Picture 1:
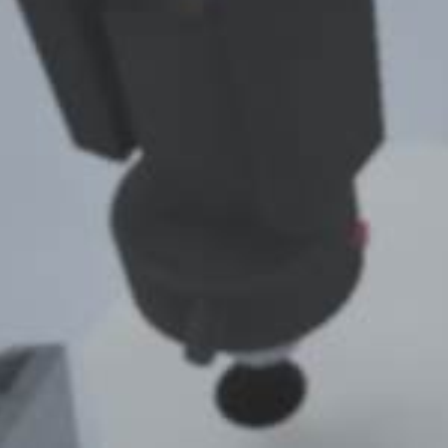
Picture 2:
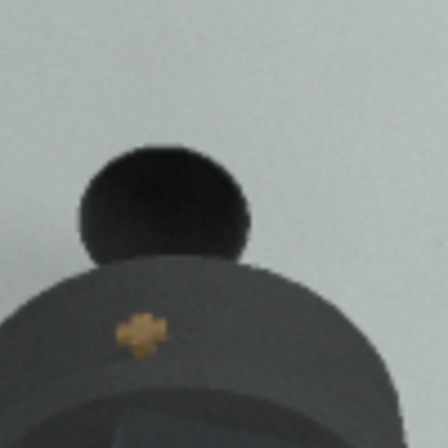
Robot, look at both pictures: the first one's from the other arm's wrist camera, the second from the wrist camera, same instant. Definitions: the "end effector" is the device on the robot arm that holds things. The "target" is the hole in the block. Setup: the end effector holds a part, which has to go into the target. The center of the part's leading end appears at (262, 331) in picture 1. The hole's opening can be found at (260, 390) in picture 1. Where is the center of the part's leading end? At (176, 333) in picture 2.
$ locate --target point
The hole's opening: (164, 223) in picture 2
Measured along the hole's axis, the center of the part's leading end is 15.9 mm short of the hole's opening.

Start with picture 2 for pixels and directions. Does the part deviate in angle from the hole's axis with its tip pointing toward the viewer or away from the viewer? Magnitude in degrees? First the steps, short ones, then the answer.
If it were straight, the part would be seen about 34° from end-on
It's seen about 34° from end-on
Its rear end leans 34 - 34 = 0°
=> 0°
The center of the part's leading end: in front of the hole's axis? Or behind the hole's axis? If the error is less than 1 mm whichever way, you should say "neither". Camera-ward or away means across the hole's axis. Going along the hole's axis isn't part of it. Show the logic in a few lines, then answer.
Picture 2: tip at (176, 333), hole at (164, 223)
Picture 1: tip at (262, 331), hole at (260, 390)
Let g be the gap along the axis, d the offset away from picture 2's camera, and s the offset to the right in picture 2
s ≈ 1.6 mm
In picture 2 it looks 10.1 mm out along the axis: 0.5 g + 0.86 d - 0.01 s = 10.1
In picture 1 it looks 9.8 mm out along the axis: 0.61 g - 0.42 d + 0.67 s = 9.8
Solving: g = 16.0 mm, d = 2.5 mm
=> Behind
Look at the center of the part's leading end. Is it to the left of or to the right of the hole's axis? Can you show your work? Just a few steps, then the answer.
Tip at (176, 333), hole at (164, 223)
Gap along the axis ≈ 15.9 mm
Pushed straight in, it lands at (179, 244)
Its miss has a component of 15.5 px to the right
Scale that way ≈ 9.96 px/mm
Offset = 15.5 / 9.96 = 1.6 mm
=> Right
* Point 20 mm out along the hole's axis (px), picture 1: (242, 321)
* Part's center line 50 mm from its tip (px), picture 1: (212, 111)
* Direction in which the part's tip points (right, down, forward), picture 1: [0.05, 0.58, 0.81]
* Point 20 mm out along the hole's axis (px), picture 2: (160, 336)
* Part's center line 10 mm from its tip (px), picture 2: (177, 396)
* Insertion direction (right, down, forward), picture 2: [-0.01, -0.67, 0.74]
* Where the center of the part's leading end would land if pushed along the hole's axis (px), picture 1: (275, 386)
